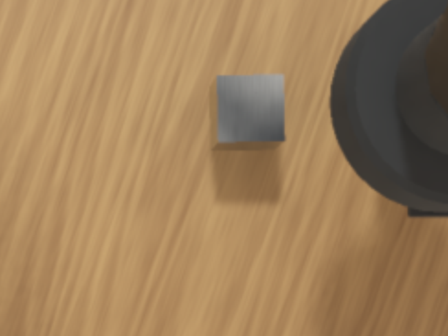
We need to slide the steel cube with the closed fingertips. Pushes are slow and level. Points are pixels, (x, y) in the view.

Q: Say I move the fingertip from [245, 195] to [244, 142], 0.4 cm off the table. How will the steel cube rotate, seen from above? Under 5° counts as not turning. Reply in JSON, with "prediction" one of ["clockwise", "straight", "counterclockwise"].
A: {"prediction": "straight"}
